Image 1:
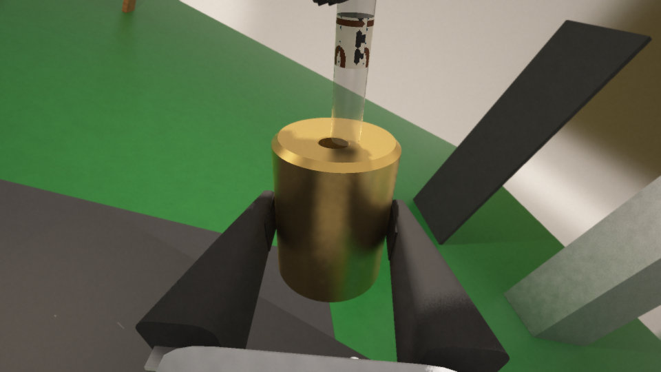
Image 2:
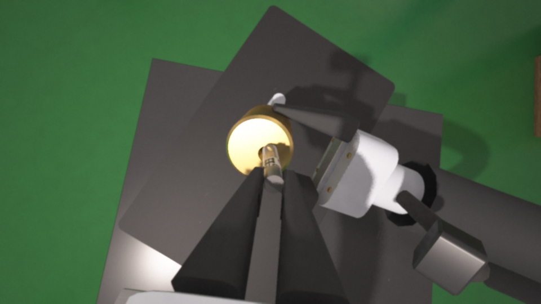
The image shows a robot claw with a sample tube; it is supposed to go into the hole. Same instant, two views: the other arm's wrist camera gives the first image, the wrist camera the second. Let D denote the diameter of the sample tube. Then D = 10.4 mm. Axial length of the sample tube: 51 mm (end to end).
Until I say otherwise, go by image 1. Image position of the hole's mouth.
(333, 142)
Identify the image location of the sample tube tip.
(345, 139)
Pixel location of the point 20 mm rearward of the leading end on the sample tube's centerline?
(349, 82)
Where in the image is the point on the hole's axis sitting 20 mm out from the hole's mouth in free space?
(336, 84)
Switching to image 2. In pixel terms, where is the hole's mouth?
(265, 153)
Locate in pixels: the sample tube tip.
(269, 150)
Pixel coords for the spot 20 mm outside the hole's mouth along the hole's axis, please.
(263, 163)
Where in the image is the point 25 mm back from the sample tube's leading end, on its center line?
(271, 164)
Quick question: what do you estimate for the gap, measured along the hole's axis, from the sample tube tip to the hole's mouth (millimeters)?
2
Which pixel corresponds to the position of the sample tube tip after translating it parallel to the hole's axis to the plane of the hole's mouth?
(269, 149)
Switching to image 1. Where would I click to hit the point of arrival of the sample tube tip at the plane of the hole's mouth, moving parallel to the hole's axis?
(344, 144)
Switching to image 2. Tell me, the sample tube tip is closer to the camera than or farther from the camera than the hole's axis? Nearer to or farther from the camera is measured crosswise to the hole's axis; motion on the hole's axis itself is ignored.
closer
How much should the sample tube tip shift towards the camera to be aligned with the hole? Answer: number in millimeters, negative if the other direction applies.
-4
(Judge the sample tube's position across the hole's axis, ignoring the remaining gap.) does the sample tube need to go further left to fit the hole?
yes
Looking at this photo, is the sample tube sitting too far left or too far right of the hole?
It's sitting too far right.
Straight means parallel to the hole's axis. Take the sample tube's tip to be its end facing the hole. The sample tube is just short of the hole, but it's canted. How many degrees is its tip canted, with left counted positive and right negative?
+6°
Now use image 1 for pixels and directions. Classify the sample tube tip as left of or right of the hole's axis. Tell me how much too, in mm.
4 mm right
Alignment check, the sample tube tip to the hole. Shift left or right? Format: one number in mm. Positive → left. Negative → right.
4
